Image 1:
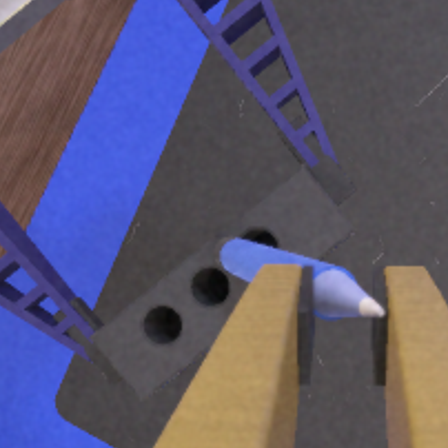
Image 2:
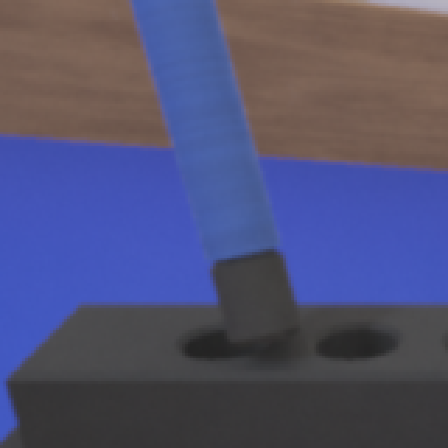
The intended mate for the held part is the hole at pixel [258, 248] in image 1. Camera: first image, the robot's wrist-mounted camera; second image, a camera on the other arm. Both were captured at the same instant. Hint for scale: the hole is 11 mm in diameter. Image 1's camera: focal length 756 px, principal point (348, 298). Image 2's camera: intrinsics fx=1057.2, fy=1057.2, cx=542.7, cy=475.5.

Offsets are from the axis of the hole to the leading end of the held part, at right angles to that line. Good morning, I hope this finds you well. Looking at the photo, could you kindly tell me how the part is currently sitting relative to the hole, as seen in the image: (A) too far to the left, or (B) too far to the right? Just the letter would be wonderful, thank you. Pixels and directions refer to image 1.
A

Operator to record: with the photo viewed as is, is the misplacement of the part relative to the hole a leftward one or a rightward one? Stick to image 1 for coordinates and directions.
Leftward

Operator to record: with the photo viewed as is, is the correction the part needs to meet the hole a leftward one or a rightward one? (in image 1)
Rightward

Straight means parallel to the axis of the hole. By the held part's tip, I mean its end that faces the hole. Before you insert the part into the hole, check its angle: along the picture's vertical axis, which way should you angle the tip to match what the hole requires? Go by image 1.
Down

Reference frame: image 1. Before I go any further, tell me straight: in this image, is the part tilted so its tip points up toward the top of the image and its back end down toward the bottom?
Yes

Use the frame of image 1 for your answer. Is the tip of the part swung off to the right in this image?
No.

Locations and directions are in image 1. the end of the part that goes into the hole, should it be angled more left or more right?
right

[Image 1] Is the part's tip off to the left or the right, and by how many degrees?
The left, 19°

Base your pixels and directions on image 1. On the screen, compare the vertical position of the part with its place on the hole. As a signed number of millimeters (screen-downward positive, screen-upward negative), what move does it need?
-1.4 mm

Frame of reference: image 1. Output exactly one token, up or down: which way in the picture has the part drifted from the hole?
down

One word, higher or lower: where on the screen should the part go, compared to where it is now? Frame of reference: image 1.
higher
